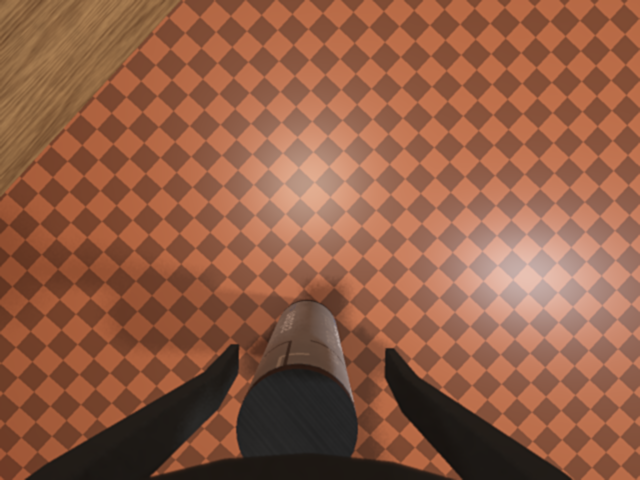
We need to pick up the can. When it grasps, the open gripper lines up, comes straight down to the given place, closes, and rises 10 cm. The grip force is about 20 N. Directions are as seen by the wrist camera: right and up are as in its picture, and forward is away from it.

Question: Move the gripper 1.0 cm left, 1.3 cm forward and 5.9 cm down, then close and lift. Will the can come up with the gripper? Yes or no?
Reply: No
